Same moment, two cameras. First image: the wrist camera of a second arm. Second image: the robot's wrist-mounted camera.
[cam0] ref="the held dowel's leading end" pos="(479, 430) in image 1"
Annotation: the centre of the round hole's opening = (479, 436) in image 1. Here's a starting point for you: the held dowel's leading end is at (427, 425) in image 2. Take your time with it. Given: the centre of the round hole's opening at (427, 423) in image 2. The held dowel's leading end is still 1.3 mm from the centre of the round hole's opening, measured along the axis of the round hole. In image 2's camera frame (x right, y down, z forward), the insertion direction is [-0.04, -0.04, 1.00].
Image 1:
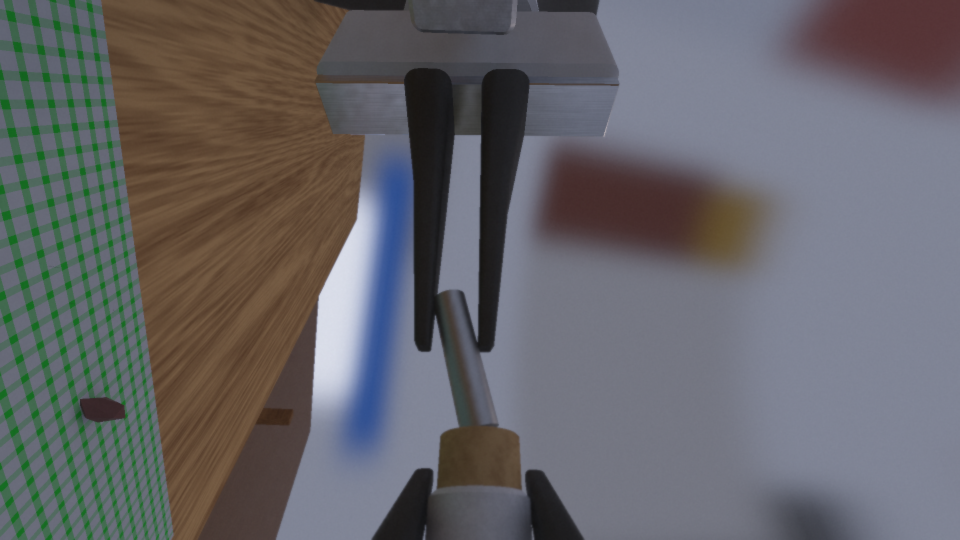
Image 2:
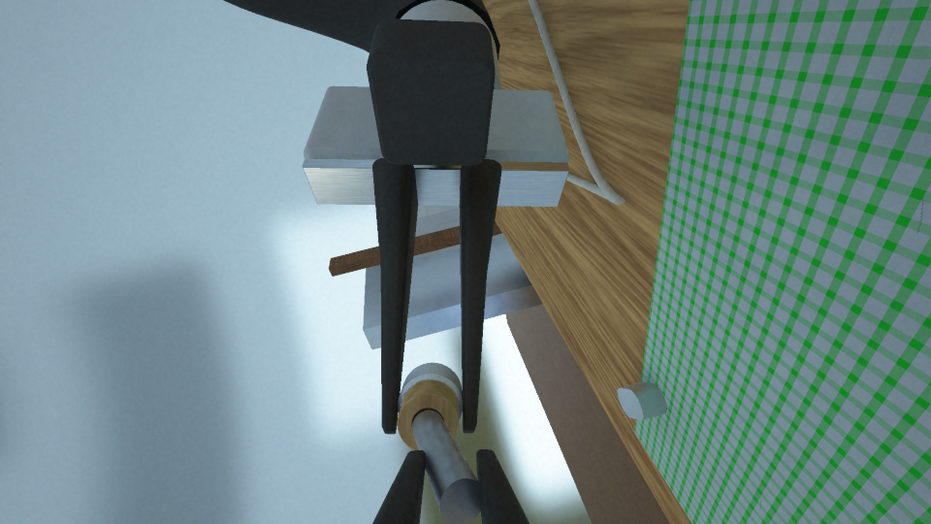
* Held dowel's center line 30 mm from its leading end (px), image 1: (452, 311)
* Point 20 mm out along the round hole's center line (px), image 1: (480, 351)
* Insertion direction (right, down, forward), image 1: [-0.01, 0.80, -0.60]
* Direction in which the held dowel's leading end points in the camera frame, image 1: [0.24, 0.80, -0.54]
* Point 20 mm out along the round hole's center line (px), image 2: (422, 466)
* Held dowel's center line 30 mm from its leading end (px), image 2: (456, 489)
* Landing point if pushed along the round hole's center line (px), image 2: (427, 423)
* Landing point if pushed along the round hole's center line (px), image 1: (479, 436)

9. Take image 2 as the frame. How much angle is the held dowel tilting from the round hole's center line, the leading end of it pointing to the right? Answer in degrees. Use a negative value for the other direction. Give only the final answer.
-14

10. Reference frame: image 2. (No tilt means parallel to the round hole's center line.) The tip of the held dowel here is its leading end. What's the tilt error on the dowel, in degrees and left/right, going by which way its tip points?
14° left

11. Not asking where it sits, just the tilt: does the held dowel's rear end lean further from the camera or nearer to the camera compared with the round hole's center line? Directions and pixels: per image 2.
Nearer
